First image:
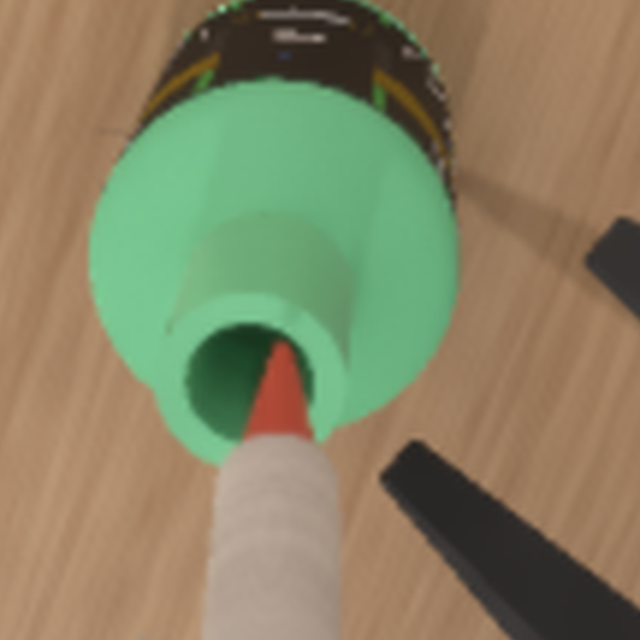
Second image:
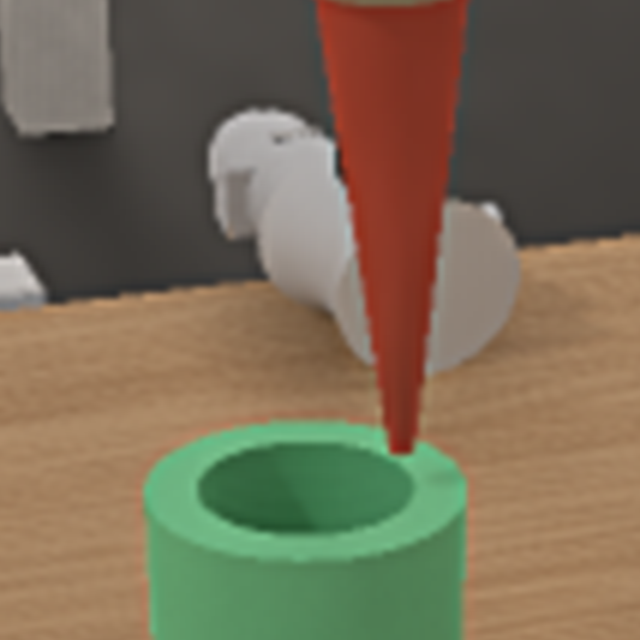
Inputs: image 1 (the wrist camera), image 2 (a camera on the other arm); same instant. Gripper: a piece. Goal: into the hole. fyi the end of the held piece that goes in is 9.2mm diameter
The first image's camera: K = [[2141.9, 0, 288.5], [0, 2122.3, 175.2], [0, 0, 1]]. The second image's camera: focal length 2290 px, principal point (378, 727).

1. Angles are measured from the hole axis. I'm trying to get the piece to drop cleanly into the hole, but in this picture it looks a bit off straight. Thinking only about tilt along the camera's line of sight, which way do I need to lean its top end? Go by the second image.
Away from the camera
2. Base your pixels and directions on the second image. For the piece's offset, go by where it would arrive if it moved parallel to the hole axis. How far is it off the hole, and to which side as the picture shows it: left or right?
6.4 mm to the right
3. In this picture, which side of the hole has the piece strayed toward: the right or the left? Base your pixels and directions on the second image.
It has strayed toward the right.
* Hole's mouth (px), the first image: (249, 383)
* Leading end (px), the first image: (282, 350)
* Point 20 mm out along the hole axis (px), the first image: (235, 453)
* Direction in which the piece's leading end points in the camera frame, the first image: [0.01, -0.34, 0.94]
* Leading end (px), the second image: (401, 449)
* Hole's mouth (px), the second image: (305, 486)
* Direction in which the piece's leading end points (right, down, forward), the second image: [0.03, 0.81, 0.59]
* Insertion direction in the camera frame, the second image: [-0.01, 0.85, 0.52]
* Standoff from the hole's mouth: 2.7 mm
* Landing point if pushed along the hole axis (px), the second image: (401, 486)
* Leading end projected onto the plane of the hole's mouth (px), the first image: (284, 341)
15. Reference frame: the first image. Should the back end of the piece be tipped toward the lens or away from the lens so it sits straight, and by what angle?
Toward the lens, 4°
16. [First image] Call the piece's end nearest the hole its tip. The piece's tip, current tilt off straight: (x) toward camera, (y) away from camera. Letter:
x
